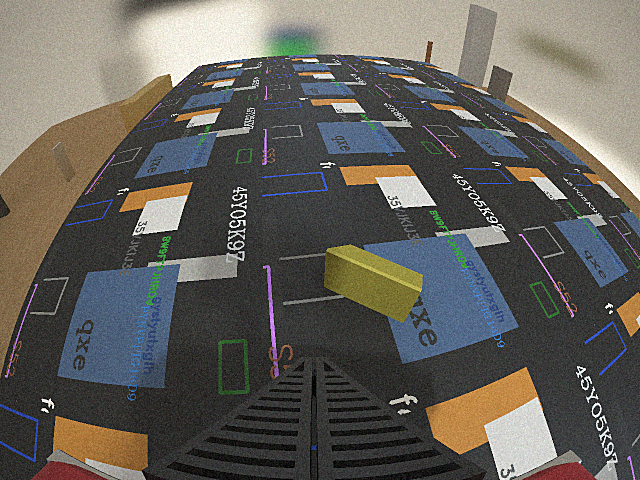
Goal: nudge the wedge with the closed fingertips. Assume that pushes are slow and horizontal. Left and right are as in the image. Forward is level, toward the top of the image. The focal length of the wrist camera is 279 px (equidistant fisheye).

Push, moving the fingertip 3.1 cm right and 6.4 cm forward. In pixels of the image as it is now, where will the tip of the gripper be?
[368, 257]

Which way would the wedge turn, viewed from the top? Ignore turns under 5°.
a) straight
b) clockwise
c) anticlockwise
b
